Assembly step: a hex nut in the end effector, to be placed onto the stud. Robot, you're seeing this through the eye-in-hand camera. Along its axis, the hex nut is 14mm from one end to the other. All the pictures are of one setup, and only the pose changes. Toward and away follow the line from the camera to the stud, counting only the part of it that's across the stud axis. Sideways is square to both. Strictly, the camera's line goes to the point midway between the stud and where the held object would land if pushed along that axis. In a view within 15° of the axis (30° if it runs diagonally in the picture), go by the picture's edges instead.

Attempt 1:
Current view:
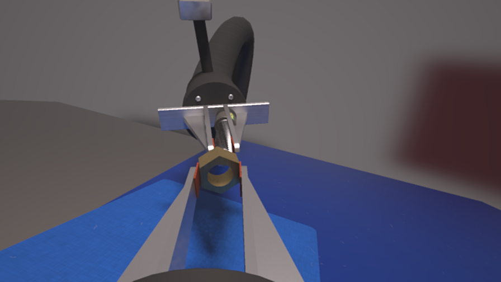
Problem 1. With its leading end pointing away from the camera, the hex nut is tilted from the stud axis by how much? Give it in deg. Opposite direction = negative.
1.6
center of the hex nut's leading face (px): [218, 164]
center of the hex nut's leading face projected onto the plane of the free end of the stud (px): [218, 157]

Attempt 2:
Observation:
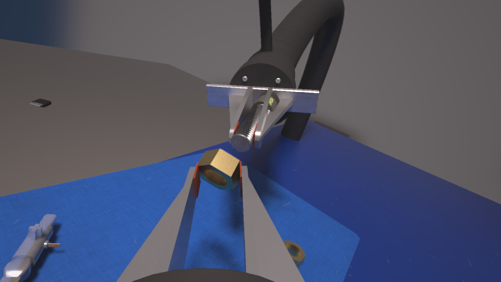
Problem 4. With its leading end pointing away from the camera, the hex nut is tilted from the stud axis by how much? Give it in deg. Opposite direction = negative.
-17.5
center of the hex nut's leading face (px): [224, 162]
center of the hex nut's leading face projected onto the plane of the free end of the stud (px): [234, 147]

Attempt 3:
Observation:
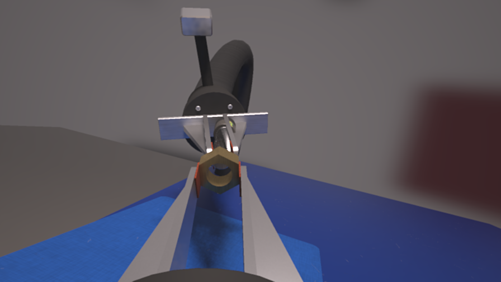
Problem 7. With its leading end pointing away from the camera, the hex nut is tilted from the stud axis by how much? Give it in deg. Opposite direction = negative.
-0.8
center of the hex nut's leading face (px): [220, 165]
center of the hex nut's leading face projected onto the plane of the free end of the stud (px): [221, 160]

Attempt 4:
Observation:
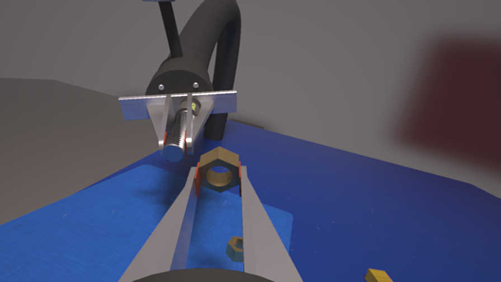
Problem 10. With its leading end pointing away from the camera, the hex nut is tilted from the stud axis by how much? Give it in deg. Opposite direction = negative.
-1.6
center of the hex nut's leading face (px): [220, 163]
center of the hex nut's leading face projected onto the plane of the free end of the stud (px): [221, 155]

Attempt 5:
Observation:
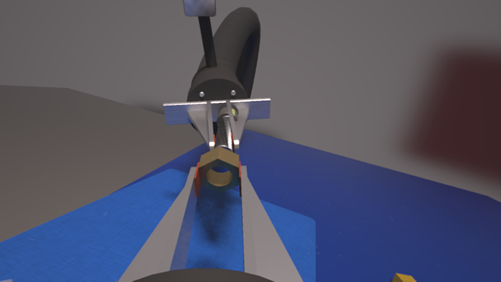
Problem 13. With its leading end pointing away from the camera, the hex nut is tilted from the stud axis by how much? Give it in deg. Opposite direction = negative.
-4.3
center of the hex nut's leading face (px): [220, 163]
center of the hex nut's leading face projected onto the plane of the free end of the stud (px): [223, 147]

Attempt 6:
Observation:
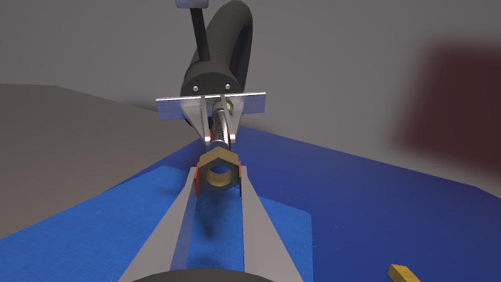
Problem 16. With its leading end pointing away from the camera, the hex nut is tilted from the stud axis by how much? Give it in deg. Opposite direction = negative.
0.6
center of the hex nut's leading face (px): [219, 164]
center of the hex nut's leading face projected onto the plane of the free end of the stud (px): [221, 148]

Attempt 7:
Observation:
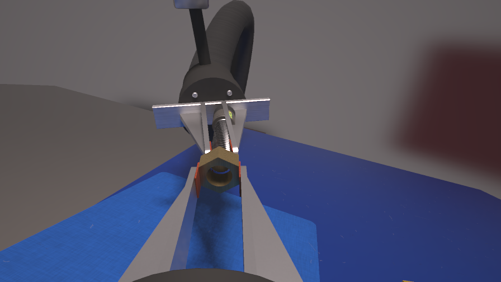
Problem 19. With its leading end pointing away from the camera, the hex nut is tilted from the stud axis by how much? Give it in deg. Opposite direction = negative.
0.0
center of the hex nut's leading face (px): [220, 164]
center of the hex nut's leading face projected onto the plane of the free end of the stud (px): [220, 164]
